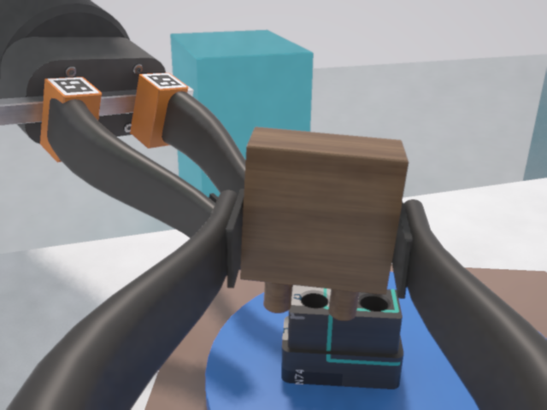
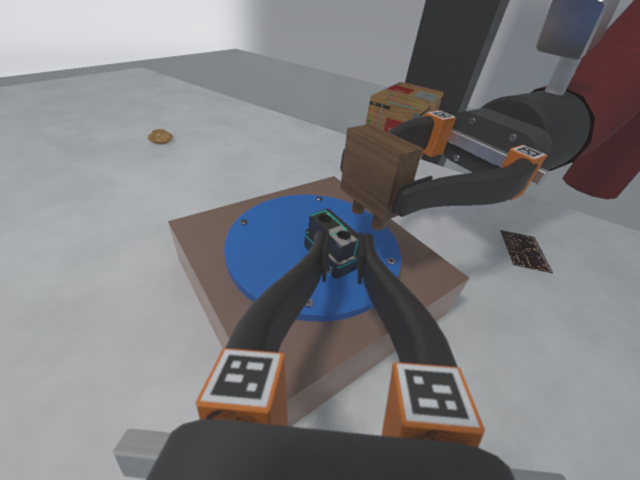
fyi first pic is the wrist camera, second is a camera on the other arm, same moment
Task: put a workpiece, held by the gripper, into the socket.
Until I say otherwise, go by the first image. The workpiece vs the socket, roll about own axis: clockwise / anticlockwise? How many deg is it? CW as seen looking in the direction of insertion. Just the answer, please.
Clockwise, 1 degree
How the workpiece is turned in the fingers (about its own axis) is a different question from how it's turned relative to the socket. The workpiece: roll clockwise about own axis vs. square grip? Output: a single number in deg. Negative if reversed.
0
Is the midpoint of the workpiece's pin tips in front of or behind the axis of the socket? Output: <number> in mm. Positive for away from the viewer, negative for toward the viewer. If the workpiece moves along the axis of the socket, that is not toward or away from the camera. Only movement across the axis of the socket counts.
-17.8
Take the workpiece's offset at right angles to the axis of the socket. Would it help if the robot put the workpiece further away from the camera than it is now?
Yes
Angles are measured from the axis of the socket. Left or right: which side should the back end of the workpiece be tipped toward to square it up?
Left
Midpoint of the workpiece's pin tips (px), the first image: (309, 310)
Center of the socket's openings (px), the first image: (344, 300)
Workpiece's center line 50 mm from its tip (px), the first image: (325, 159)
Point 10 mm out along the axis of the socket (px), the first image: (346, 275)
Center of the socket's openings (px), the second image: (334, 225)
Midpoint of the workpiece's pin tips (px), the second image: (367, 219)
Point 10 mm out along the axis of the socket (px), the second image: (336, 213)
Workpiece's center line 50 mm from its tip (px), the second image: (381, 146)
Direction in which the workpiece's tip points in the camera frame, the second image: [-0.06, 0.78, 0.62]
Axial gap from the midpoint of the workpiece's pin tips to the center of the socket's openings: 7.6 mm
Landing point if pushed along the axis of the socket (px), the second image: (365, 227)
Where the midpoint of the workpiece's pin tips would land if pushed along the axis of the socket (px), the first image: (308, 329)
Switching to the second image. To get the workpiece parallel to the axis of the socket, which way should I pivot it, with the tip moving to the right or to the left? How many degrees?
Left, 3 degrees
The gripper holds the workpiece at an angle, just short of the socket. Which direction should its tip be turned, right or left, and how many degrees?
Left, 3 degrees
